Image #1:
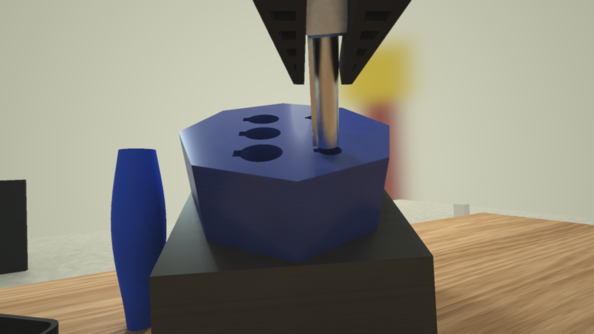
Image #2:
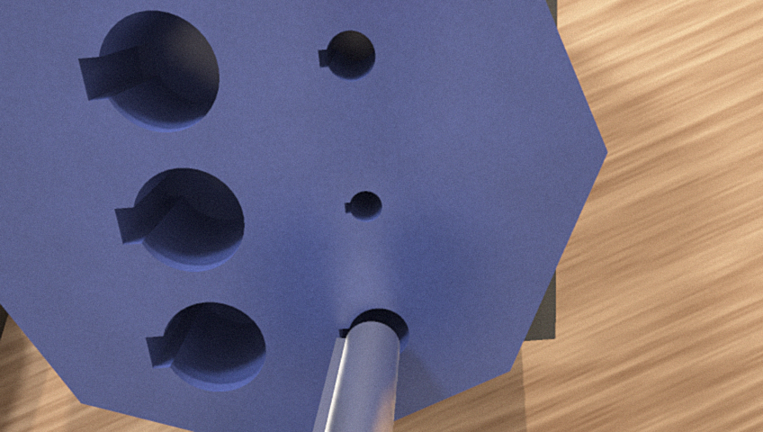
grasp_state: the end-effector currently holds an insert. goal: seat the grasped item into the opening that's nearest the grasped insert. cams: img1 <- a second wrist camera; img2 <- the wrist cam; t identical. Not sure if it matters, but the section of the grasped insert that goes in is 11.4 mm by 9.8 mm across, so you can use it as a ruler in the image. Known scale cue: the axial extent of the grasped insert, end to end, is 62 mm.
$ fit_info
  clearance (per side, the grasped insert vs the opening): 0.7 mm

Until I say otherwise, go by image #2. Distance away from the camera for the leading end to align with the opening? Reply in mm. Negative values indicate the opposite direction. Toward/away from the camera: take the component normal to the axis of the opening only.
-0.4
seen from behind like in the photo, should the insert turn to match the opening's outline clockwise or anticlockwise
anticlockwise
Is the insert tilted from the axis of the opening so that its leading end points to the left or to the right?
Right
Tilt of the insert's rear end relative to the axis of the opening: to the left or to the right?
Left
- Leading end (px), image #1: [327, 144]
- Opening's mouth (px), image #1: [329, 149]
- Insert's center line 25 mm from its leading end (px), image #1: [326, 86]
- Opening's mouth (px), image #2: [378, 335]
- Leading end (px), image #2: [372, 345]
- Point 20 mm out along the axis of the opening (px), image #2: [378, 402]
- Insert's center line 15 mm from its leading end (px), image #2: [364, 397]
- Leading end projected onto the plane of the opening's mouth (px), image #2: [372, 337]
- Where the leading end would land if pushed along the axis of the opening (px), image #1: [327, 150]
